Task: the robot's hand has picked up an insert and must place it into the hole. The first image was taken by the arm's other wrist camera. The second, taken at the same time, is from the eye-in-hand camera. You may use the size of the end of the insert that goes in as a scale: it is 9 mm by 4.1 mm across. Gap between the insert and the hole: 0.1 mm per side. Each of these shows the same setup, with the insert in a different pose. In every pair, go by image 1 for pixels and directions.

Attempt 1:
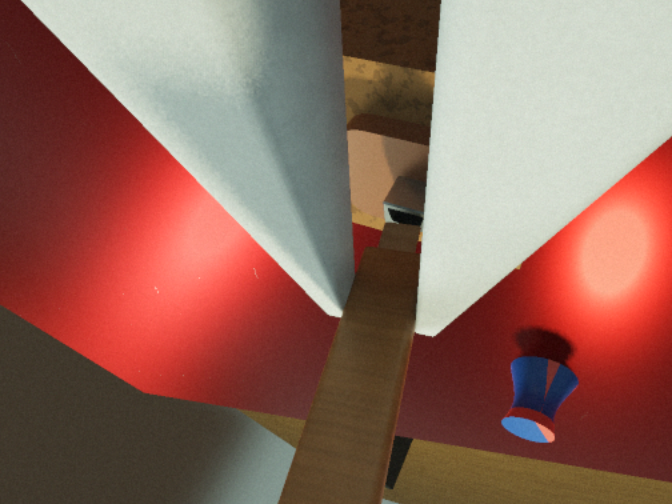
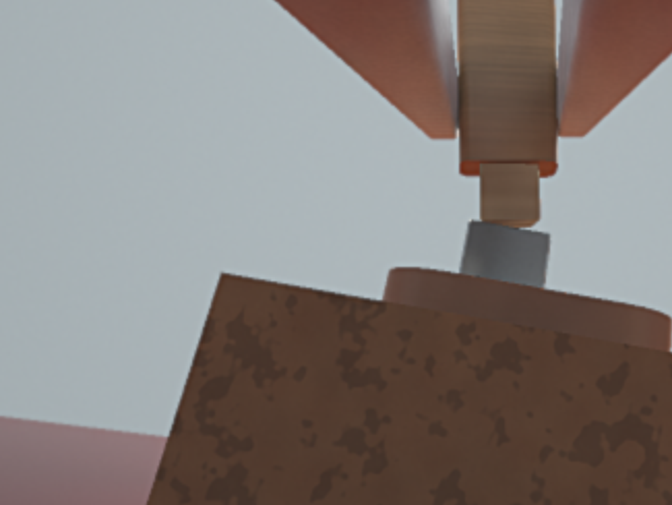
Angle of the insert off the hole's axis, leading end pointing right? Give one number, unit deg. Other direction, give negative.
-11
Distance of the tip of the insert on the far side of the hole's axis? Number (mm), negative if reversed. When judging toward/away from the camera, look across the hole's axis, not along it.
2
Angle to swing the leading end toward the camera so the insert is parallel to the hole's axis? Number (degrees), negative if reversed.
0
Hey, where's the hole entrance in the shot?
(405, 218)

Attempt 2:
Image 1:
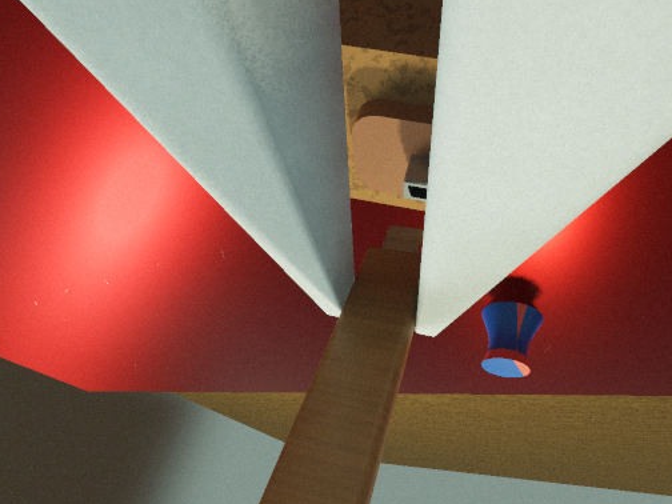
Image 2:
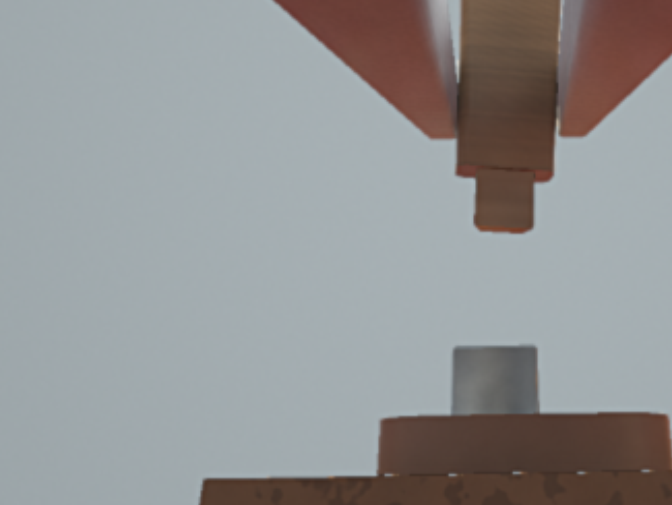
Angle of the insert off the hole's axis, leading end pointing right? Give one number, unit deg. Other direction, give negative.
3
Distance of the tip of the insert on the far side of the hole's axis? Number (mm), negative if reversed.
-4
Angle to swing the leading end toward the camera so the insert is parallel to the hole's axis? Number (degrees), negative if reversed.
5
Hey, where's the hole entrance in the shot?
(424, 193)

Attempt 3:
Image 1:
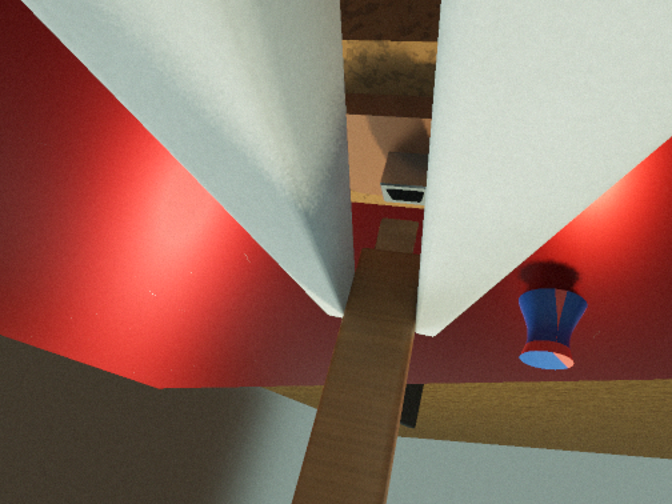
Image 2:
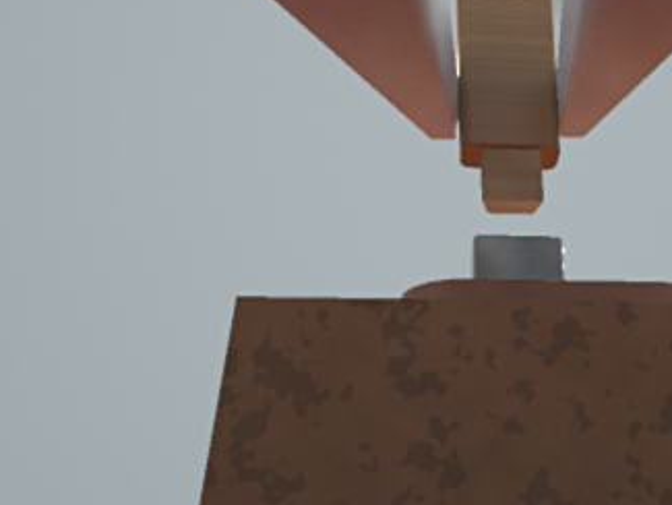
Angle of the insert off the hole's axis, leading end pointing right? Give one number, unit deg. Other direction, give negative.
-1
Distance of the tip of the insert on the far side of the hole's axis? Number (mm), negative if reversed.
2
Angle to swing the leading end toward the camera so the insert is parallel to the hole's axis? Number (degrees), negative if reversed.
-6
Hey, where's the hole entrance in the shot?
(405, 195)
